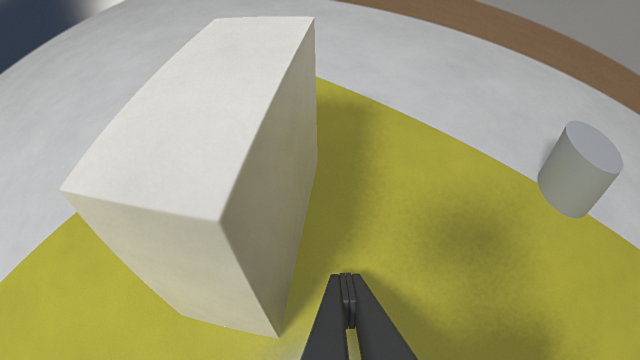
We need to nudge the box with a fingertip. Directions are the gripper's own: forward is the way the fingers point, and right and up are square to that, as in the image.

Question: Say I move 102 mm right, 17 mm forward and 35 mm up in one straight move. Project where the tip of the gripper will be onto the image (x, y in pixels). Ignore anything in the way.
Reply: (529, 194)

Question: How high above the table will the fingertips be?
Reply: 23 mm

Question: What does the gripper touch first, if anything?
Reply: Nothing
